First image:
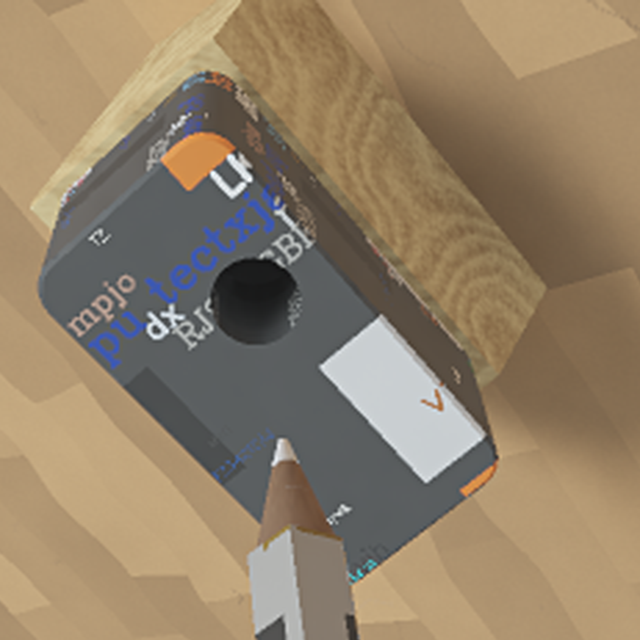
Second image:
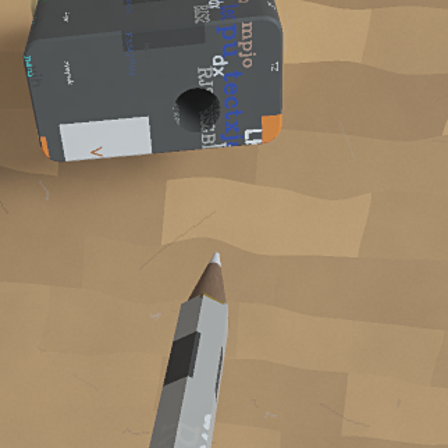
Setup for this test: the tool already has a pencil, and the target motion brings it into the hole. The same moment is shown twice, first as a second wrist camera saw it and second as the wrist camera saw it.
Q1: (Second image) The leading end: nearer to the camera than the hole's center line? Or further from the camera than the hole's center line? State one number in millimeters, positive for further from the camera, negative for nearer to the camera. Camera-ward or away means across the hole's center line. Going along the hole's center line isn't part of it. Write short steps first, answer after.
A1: The second image: leading end at [216, 254], hole at [196, 110]
The first image: leading end at [283, 442], hole at [255, 302]
Let g be the gap along the axis, d the offset away from the second image's camera, and s the offset to the right in the second image
s ≈ 1.7 mm
In the second image it looks 28.4 mm out along the axis: 0.45 g + 0.89 d - 0.01 s = 28.4
In the first image it looks 13.7 mm out along the axis: 0.34 g - 0.64 d - 0.69 s = 13.7
Solving: g = 53.2 mm, d = 5.0 mm
So: 5.0
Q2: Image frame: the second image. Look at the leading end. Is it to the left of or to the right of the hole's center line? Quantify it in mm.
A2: right, 1.7 mm
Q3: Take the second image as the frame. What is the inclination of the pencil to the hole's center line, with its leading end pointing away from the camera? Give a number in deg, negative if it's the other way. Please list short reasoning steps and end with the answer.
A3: Leading end at [216, 254]
50 mm back along its center line: [184, 423]
If it were straight, that would be at [232, 436]
The difference has a component of 13.7 px nearer to the camera
At about 4.23 px/mm, that's 13.7 / 4.23 = 3.2 mm
Its tail end leans asin(3.2 / 50) = 4° that way, so its leading end points further from the camera
So: 4
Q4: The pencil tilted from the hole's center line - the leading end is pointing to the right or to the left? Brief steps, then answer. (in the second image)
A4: Leading end at [216, 254]
50 mm back along its center line: [184, 423]
If it were straight, that would be at [232, 436]
The difference has a component of 46.3 px to the left
At about 6.25 px/mm, that's 46.3 / 6.25 = 7.4 mm
Its tail end leans asin(7.4 / 50) = 9° that way, so its leading end points to the right
So: right
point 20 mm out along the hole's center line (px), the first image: [256, 360]
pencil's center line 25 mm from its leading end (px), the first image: [303, 596]
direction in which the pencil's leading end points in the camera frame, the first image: [-0.11, -0.68, 0.72]
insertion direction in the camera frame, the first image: [-0.06, -0.56, 0.82]
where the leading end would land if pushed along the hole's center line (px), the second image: [205, 128]
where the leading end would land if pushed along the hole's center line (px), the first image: [275, 266]
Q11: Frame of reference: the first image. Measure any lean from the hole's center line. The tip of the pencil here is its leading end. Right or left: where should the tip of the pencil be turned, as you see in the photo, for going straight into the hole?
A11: right
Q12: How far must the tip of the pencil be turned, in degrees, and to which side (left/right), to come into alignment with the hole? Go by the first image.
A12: 3 degrees, right
